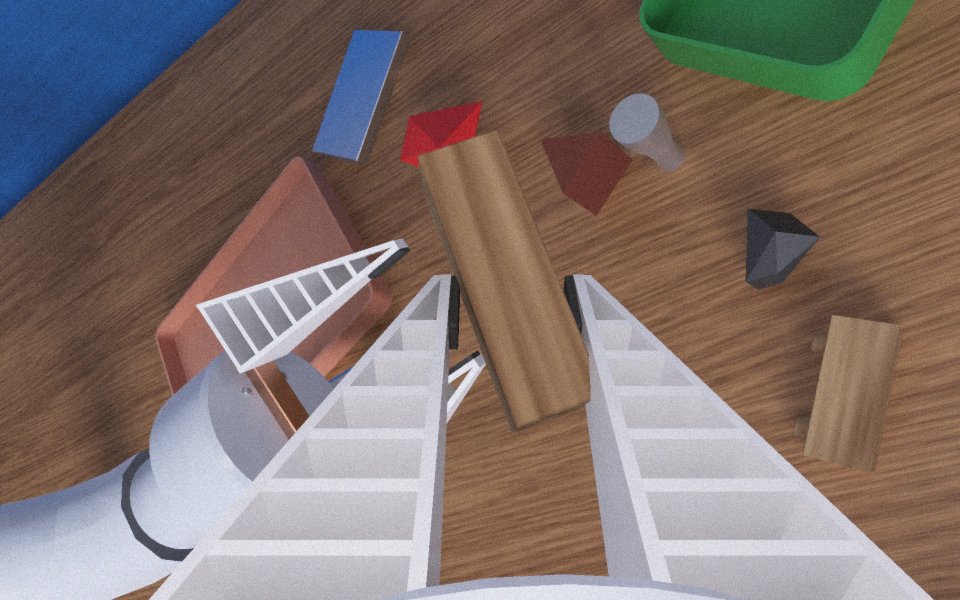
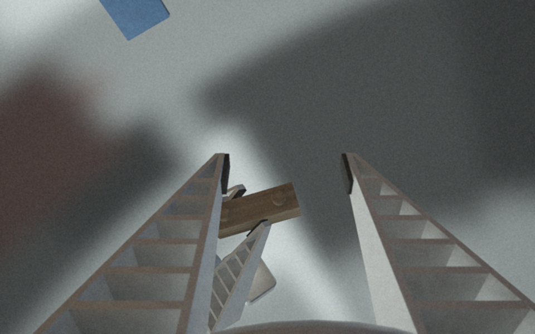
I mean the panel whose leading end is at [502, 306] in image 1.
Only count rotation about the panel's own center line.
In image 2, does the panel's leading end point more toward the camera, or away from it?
toward
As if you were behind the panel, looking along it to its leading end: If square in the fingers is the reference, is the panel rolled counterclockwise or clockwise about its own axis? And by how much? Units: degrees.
counterclockwise, 20°
